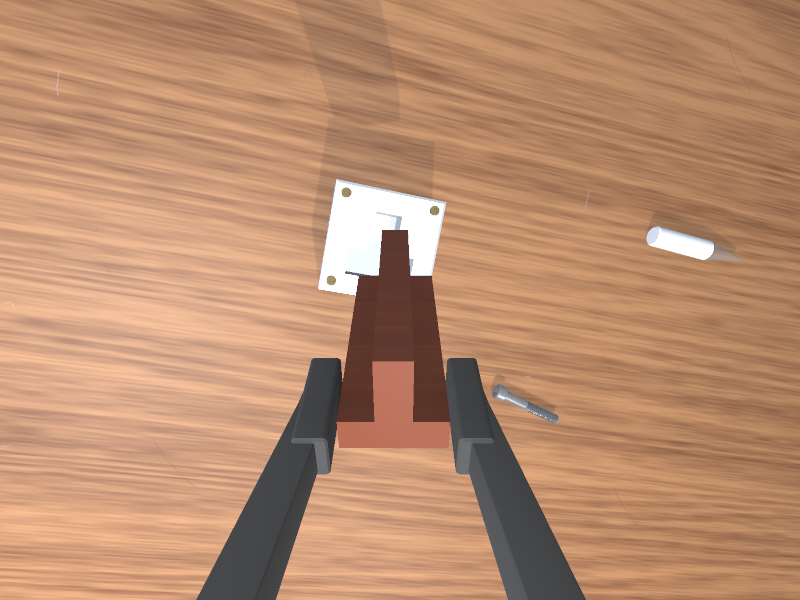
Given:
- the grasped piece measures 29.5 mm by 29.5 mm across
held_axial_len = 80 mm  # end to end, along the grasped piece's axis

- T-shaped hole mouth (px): (383, 246)
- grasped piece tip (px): (395, 264)
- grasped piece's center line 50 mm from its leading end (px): (394, 337)
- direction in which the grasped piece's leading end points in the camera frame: [0.00, -0.52, 0.86]

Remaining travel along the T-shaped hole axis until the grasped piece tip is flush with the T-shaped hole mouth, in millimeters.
Unclear when looking along the axis: about 33 to 58 mm. A look from the side would settle it.
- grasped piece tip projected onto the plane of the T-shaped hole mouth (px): (380, 257)

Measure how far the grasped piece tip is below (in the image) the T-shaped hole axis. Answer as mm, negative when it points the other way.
5.4

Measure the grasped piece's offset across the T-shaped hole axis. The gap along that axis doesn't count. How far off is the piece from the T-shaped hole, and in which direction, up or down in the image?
5.4 mm down

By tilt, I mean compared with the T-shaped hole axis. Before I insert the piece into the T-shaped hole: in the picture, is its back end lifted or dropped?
Dropped

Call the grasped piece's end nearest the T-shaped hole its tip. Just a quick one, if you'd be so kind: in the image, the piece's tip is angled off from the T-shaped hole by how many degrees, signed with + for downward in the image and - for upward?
-23°

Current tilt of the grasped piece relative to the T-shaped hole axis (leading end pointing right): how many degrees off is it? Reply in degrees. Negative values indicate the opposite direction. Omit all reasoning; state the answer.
8

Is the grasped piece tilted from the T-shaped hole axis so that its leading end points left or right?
right

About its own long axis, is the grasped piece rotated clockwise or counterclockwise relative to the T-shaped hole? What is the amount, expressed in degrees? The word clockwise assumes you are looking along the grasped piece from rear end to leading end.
counterclockwise, 13°
